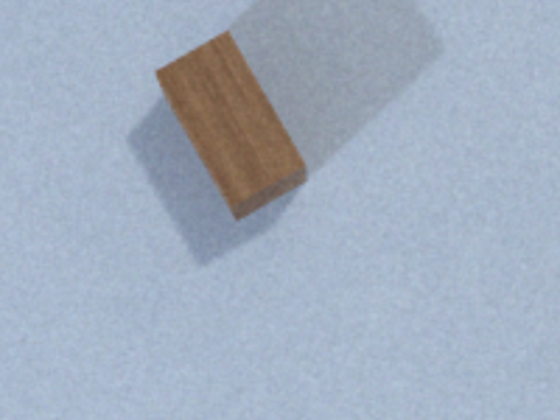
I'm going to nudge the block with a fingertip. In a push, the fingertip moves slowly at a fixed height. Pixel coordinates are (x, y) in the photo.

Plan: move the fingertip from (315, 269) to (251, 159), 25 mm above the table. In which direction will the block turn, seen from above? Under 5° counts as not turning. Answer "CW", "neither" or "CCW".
neither
